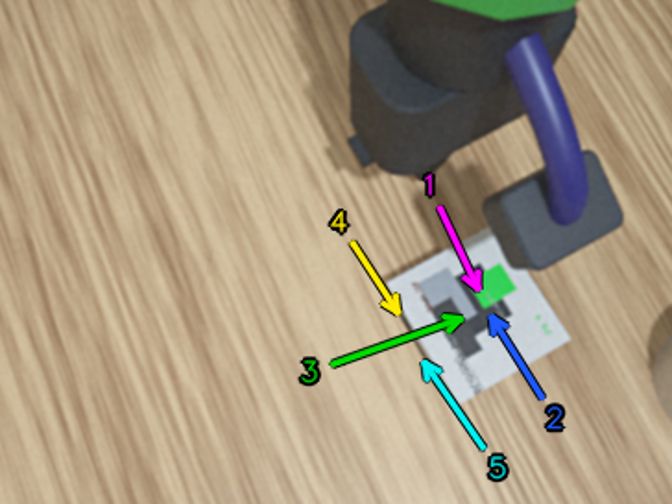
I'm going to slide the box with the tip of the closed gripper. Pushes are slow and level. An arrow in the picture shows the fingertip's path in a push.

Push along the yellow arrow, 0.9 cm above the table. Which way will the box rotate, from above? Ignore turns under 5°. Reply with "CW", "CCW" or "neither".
CCW

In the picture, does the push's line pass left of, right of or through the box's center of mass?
Left of it

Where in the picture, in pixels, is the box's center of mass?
[473, 315]
